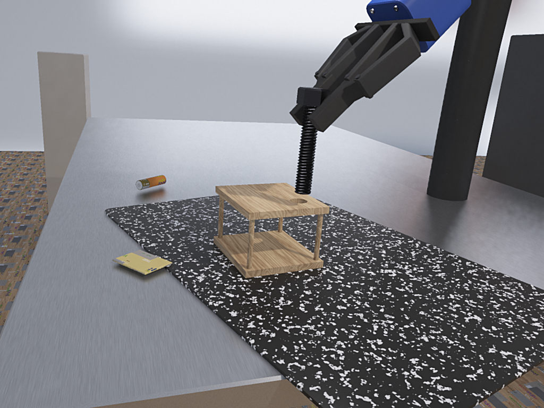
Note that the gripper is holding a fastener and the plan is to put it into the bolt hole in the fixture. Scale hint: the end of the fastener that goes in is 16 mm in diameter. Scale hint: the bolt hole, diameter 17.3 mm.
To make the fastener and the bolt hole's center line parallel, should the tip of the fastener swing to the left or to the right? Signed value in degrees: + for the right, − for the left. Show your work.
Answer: Tip at (302, 192)
50 mm back along its center line: (308, 139)
If it were straight, that would be at (307, 139)
The difference has a component of 1.0 px to the right
At about 1.11 px/mm, that's 1.0 / 1.11 = 0.9 mm
Its top leans asin(0.9 / 50) = 1° that way, so its tip points to the left
=> +1
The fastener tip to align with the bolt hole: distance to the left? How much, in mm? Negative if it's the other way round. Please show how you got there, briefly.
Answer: Tip at (302, 192), bolt hole at (298, 200)
Gap along the axis ≈ 13.6 mm
Pushed straight in, it lands at (301, 206)
Its miss has a component of 3.0 px to the right
Scale that way ≈ 1.04 px/mm
Offset = 3.0 / 1.04 = 2.9 mm
=> +2.9
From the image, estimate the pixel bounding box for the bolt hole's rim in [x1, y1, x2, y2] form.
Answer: [290, 198, 307, 203]
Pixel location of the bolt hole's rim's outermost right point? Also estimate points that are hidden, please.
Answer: (307, 201)
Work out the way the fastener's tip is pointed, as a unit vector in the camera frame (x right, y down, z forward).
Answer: [-0.09, 0.95, 0.29]
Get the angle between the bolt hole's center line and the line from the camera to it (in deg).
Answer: 74°
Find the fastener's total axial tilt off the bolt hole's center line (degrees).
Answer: 1°
